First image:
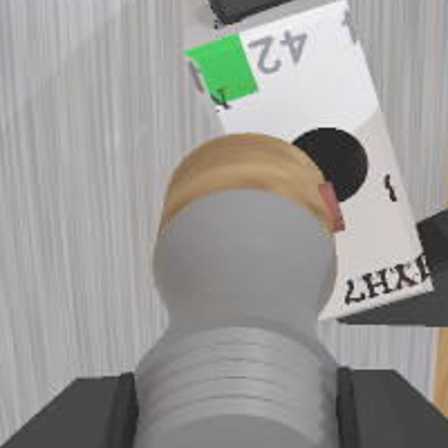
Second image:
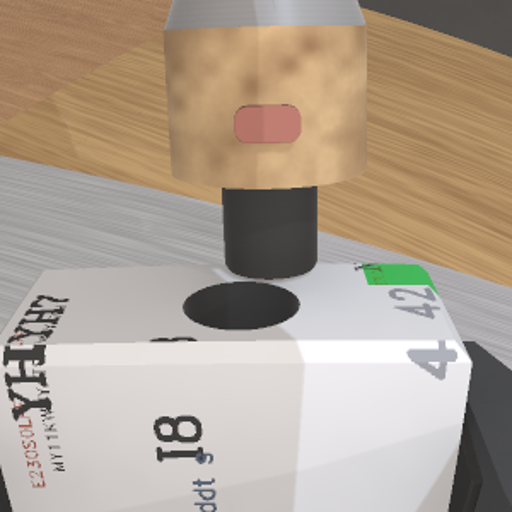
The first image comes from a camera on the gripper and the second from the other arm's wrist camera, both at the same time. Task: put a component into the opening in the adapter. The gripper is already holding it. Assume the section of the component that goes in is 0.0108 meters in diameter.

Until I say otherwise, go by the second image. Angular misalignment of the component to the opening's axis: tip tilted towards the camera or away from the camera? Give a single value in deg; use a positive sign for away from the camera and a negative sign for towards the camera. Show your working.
If it were straight, the component would be seen about 68° from end-on
It's seen about 71° from end-on
Its rear end leans 71 - 68 = 3° away from the camera, so its tip points towards the camera
Answer: -3

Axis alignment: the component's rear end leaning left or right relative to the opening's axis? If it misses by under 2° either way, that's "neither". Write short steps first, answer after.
Tip at x=271, y=264
20 mm back along its center line: x=266, y=93
If it were straight, that would be at x=269, y=94
The difference has a component of 2.3 px left
At about 9.28 px/mm, that's 2.3 / 9.28 = 0.2 mm
Its rear end leans asin(0.2 / 20) = 1° that way, so its tip points right
Answer: neither

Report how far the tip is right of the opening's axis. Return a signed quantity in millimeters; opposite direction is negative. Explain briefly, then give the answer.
Tip at x=271, y=264, opening at x=241, y=304
Gap along the axis ≈ 0.4 mm
Pushed straight in, it lands at x=271, y=267
Its miss has a component of 30.5 px right
Scale that way ≈ 9.04 px/mm
Offset = 30.5 / 9.04 = 3.4 mm
Answer: 3.4

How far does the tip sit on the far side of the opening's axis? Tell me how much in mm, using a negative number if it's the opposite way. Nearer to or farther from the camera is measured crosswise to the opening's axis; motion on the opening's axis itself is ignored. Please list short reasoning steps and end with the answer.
The second image: tip at x=271, y=264, opening at x=241, y=304
The first image: tip at x=249, y=170, opening at x=325, y=167
Let g be the gap along the axis, d the offset away from the second image's camera, and s the offset to the right in the second image
s ≈ 3.4 mm
In the second image it looks 4.6 mm out along the axis: 0.91 g + 0.42 d - 0.01 s = 4.6
In the first image it looks -10.5 mm across the axis (right is positive): -0.99 d - 0.12 s = -10.5
Solving: g = 0.4 mm, d = 10.2 mm
Answer: 10.2
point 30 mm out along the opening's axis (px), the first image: x=347, y=270
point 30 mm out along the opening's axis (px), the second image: x=233, y=10
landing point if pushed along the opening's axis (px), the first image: x=249, y=169
